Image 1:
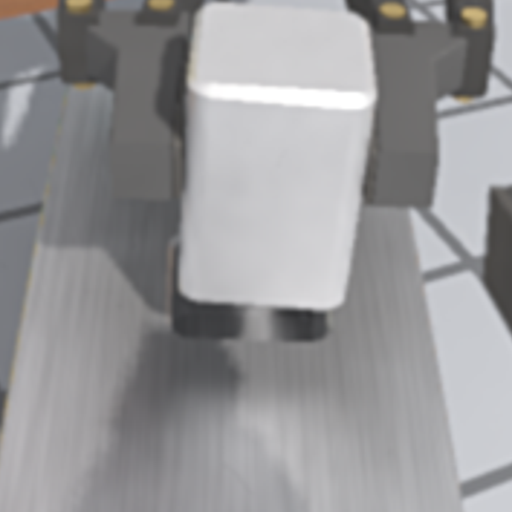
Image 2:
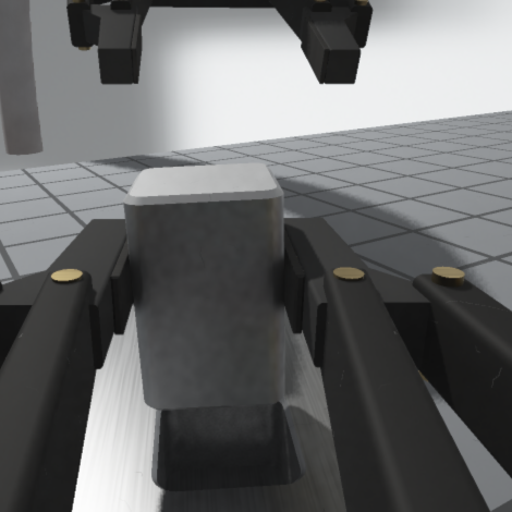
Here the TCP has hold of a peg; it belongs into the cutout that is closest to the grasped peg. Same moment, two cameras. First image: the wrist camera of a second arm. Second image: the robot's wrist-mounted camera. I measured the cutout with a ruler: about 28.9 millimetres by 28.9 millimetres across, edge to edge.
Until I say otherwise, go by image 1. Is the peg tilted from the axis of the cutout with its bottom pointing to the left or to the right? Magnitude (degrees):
Left, 0.8°
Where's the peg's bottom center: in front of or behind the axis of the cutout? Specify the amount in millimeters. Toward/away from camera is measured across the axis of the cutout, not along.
In front, 6 mm
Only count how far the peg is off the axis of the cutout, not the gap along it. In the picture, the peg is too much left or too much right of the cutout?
Too much right
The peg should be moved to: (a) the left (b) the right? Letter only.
a
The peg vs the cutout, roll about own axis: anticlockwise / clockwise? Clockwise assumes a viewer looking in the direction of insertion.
Clockwise
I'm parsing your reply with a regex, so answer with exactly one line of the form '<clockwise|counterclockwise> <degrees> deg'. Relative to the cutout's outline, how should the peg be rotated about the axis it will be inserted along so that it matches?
counterclockwise 2.2 deg
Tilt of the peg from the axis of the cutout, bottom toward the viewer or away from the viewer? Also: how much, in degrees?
Away, 0.4°
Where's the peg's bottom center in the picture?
(262,255)
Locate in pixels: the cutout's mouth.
(248,284)
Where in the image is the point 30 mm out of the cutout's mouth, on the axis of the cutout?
(258,154)
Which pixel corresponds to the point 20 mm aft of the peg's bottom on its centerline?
(271,165)
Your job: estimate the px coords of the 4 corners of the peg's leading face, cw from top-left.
(193,206), (333,216), (337,310), (184,299)
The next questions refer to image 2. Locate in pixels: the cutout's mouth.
(225,435)
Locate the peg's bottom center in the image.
(214,372)
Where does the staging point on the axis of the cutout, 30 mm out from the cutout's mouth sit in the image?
(221,310)
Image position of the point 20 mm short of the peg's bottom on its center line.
(209,288)
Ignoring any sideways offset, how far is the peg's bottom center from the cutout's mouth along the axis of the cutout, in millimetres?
12 mm
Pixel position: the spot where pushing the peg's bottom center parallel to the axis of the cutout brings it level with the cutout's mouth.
(215,418)
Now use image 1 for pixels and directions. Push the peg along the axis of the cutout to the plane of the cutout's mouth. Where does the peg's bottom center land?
(258,306)
